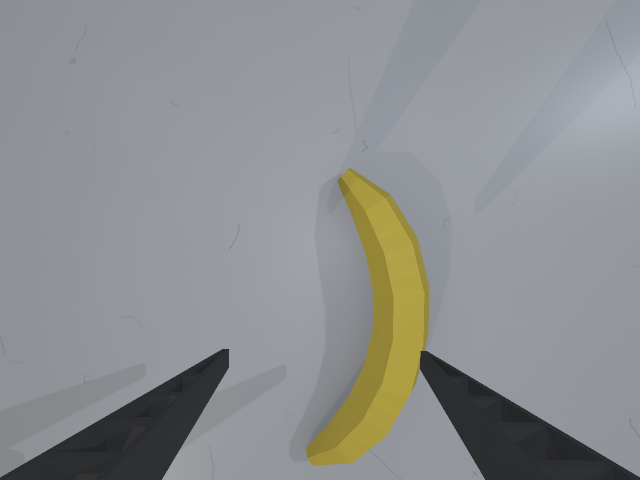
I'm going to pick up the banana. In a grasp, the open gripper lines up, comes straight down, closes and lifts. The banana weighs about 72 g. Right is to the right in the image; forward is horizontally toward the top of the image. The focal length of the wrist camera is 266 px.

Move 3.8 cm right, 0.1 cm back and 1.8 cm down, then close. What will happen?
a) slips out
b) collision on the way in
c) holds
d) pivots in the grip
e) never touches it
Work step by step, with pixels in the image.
Open fingertips: (324, 342) and (489, 344)
Their height above the table: 3.0 cm
Way in: clear.
Between the pads: nothing. They close 0.5 cm short of it.
Answer: e
